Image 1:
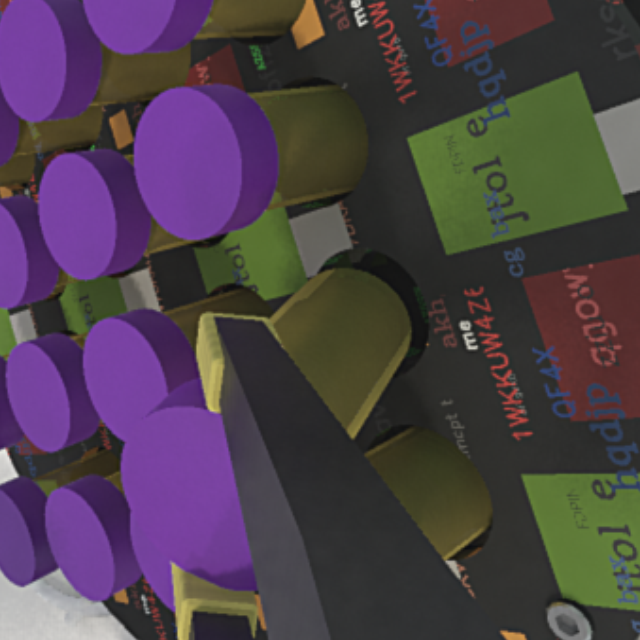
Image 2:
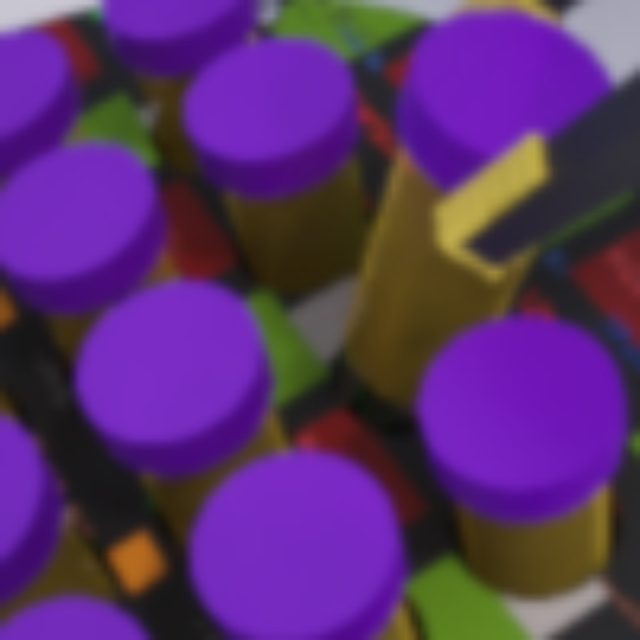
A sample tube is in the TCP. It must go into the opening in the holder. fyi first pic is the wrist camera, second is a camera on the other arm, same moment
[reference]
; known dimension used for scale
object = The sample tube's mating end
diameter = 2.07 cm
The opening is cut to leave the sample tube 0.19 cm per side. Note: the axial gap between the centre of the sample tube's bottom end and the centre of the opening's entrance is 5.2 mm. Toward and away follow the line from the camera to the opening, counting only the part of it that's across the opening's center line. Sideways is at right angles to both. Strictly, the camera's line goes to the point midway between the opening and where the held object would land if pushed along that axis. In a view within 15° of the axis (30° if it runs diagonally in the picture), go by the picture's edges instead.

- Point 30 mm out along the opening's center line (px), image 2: [384, 246]
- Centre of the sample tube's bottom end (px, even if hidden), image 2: [411, 348]
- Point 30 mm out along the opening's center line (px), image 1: [257, 356]
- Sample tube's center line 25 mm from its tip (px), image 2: [448, 250]

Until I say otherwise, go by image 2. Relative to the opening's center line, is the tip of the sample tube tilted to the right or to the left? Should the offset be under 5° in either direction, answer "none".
Left

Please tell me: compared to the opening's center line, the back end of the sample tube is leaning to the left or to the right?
Right
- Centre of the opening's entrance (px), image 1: [366, 313]
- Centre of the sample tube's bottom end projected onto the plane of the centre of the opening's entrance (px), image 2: [415, 367]
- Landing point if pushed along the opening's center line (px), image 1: [368, 314]
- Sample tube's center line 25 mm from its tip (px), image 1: [303, 381]
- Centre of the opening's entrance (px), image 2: [411, 367]

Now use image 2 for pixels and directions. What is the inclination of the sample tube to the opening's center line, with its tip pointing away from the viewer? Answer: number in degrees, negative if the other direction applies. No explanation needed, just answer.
5

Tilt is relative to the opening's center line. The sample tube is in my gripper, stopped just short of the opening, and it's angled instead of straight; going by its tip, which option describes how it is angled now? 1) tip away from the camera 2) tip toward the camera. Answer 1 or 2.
1
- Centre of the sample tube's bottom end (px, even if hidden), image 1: [351, 321]

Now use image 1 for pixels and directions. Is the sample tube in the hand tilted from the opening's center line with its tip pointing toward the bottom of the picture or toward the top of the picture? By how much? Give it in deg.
Up, 13°

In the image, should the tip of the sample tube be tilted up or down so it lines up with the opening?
down
